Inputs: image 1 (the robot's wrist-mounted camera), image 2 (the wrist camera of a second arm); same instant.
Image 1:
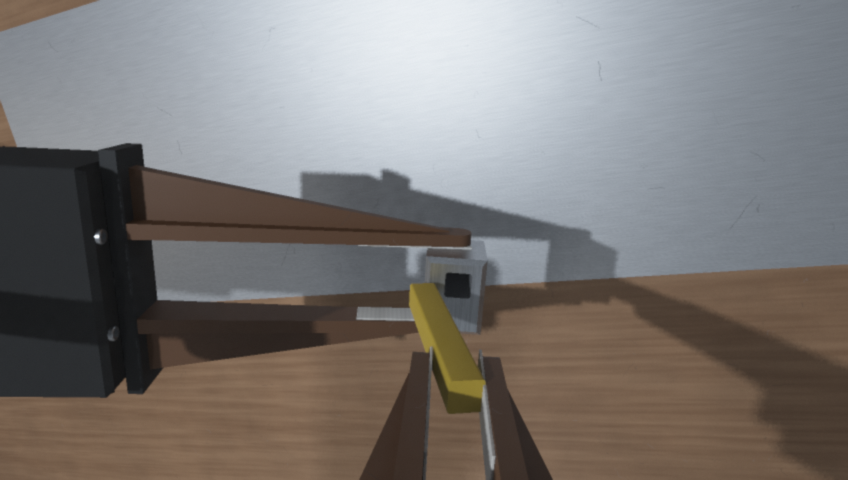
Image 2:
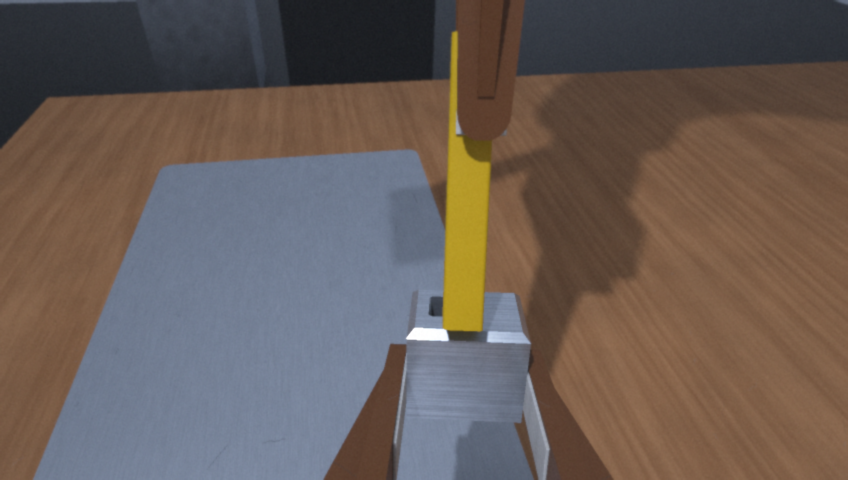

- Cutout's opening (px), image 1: (458, 285)
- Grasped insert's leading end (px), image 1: (422, 295)
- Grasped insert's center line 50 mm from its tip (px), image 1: (457, 375)
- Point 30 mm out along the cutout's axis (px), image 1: (458, 325)
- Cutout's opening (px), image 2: (447, 306)
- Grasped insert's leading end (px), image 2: (462, 323)
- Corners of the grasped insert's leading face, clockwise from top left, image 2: (442, 316), (480, 317), (483, 331), (442, 329)
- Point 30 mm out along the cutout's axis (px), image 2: (452, 188)
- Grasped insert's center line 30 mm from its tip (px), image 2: (467, 185)
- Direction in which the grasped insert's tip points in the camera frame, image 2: [-0.02, 0.98, 0.20]
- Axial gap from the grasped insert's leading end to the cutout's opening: 3.2 mm
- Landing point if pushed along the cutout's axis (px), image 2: (461, 335)
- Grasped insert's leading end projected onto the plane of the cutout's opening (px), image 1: (422, 291)
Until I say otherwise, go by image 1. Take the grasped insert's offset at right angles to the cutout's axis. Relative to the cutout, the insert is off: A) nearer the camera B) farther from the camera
B
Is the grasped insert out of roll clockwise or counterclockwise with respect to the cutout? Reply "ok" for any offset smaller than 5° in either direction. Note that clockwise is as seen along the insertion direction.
ok
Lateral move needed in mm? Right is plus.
11.8 mm
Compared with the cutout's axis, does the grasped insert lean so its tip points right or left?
Left
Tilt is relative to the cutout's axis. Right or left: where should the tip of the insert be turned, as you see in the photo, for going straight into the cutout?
right
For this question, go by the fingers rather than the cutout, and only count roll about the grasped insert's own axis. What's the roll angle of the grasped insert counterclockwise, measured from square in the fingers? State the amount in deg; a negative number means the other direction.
0
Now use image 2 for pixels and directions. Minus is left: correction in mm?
-3.4 mm
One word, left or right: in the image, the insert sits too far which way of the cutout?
right
